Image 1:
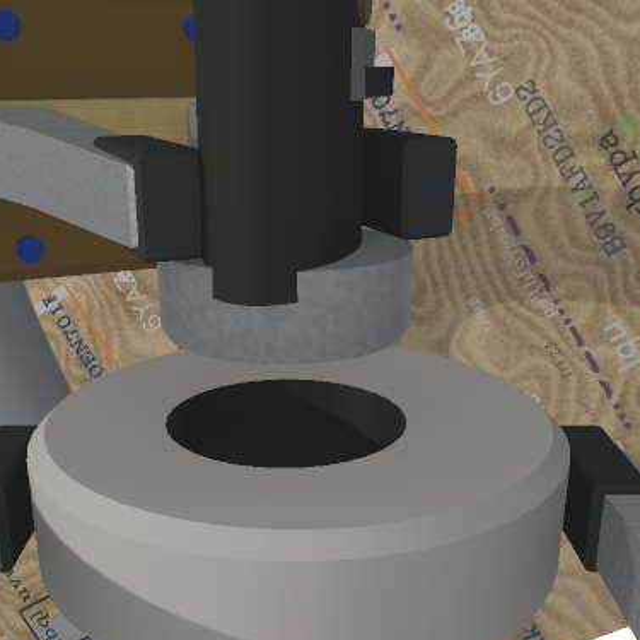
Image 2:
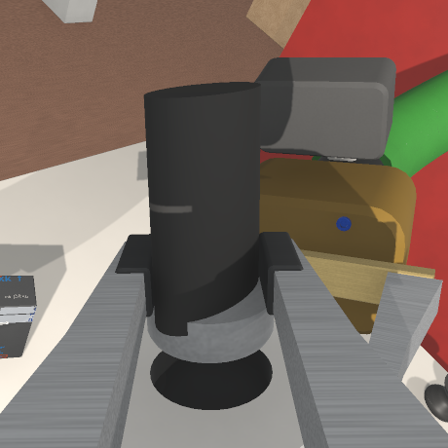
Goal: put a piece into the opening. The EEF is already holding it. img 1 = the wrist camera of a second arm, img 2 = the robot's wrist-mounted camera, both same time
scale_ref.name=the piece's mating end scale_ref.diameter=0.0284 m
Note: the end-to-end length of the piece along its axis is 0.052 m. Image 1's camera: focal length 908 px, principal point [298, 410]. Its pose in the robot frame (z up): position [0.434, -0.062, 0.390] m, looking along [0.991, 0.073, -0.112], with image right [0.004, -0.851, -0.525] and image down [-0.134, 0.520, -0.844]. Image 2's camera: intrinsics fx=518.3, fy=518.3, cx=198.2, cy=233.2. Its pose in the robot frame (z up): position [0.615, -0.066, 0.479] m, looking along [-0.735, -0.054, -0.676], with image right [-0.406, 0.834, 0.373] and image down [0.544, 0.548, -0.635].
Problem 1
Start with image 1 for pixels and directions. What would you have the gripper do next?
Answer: It's lined up and straight, so slide it straight in.
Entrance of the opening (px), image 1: [286, 418]
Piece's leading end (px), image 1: [285, 328]
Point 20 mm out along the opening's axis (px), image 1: [285, 250]
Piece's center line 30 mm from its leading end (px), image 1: [283, 46]
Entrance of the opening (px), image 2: [211, 368]
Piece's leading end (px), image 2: [210, 327]
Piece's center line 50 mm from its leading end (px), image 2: [206, 102]
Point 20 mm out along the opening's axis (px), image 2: [209, 292]
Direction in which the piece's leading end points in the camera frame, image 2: [0.02, 0.93, 0.36]
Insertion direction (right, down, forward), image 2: [0.02, 0.93, 0.36]
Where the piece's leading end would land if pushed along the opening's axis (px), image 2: [211, 368]
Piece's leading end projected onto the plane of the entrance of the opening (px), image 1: [286, 418]
